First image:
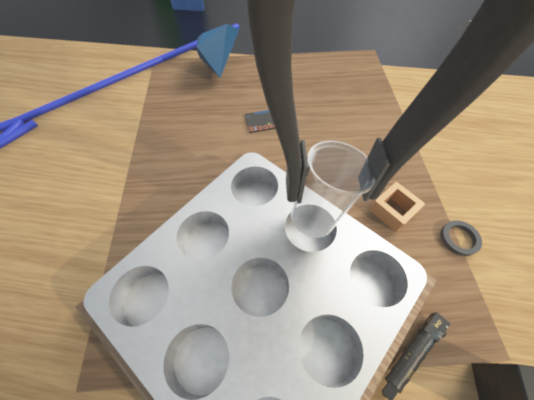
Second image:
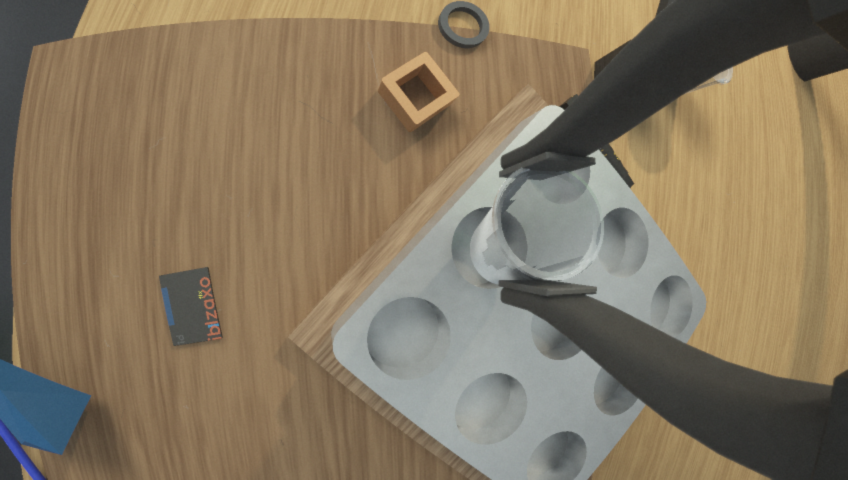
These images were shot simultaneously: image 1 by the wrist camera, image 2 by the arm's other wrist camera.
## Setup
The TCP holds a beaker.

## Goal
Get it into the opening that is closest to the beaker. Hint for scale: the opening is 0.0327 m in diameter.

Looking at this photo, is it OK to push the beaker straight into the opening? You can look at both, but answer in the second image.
No. Swing the beaker's back end 10.8° toward the bottom of the picture and 6.9° to the far side, pivoting on its tip. Then guide it straight in.
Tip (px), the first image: (312, 218)
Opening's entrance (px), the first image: (310, 227)
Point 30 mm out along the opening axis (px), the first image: (318, 203)
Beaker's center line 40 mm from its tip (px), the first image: (338, 172)
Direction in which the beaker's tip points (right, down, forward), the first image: [-0.18, 0.60, 0.78]
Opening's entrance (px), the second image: (490, 247)
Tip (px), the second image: (504, 250)
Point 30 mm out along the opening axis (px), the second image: (524, 247)
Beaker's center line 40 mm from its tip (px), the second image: (545, 224)
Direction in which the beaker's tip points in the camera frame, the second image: [-0.11, 0.20, 0.97]
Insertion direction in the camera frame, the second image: [-0.23, 0.02, 0.97]
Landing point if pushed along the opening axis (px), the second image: (491, 249)
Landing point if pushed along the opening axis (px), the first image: (309, 227)
